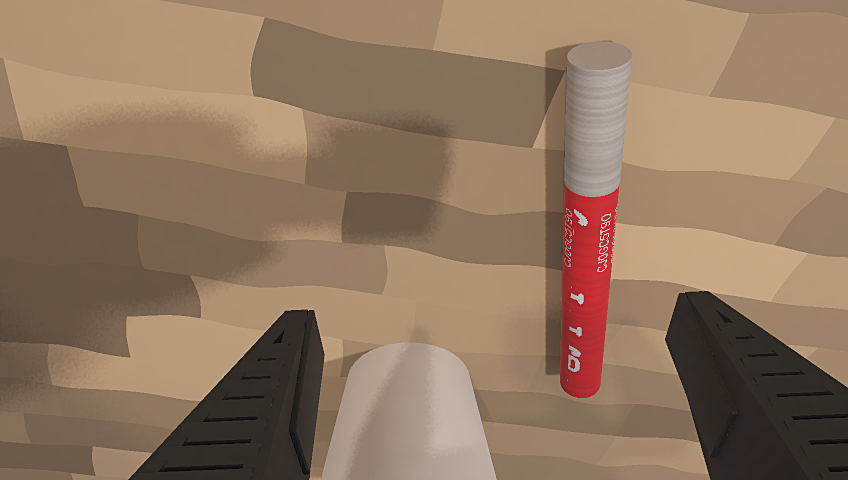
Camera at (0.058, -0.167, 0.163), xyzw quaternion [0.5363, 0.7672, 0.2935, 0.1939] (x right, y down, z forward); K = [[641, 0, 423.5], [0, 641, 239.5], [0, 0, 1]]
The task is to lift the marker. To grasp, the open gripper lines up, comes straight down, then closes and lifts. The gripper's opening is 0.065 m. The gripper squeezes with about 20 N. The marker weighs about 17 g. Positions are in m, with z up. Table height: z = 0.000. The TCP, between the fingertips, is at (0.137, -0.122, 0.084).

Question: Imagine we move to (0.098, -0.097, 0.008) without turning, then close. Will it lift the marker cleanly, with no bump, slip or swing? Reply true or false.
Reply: false
